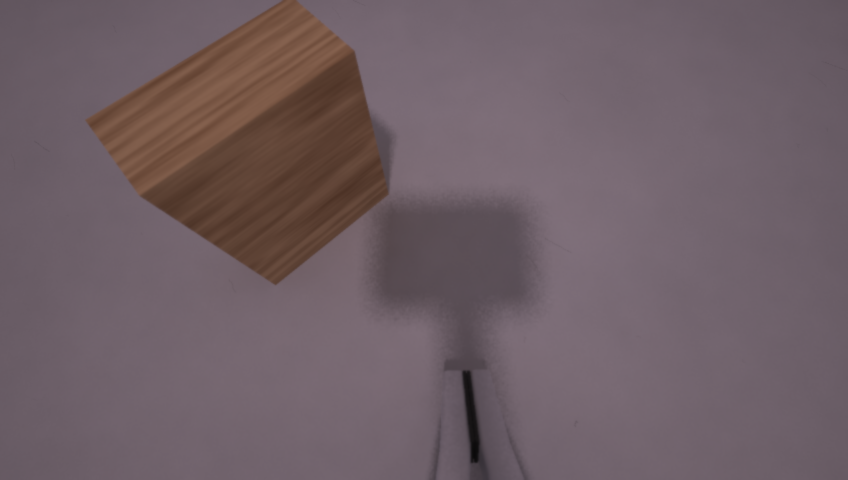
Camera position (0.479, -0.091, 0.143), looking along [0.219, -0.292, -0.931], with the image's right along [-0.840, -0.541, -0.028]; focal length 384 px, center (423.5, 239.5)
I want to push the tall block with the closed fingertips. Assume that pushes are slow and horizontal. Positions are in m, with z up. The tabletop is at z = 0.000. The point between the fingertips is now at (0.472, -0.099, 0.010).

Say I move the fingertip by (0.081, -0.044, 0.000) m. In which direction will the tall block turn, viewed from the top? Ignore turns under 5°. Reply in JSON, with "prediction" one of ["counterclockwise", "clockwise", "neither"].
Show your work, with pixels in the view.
The push goes from (465, 381) to (347, 168).
In the view, it goes mostly up.
The center of mass is at (281, 168). Projected to the push's height, it's at (307, 205).
The push's line passes right of the center of mass.
Pushing up, right of the center of mass, turns it counterclockwise.
Answer: {"prediction": "counterclockwise"}
